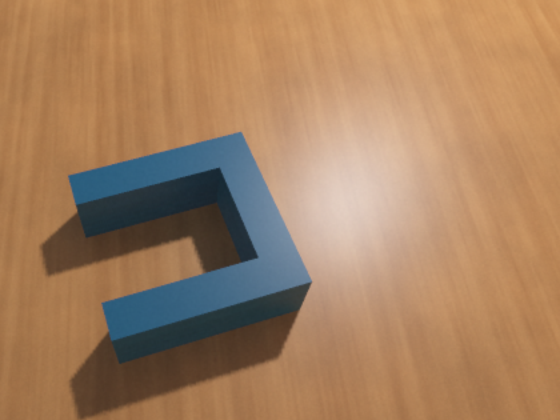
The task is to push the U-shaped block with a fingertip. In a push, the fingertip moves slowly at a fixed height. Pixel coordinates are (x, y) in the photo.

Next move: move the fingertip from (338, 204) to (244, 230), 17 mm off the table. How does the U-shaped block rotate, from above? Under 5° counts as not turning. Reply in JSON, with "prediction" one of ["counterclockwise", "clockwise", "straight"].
{"prediction": "straight"}
